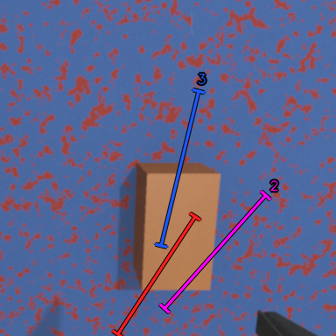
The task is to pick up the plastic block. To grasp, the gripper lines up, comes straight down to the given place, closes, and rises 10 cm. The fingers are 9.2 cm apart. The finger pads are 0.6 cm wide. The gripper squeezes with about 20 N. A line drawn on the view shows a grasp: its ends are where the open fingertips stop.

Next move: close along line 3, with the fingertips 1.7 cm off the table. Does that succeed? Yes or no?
No
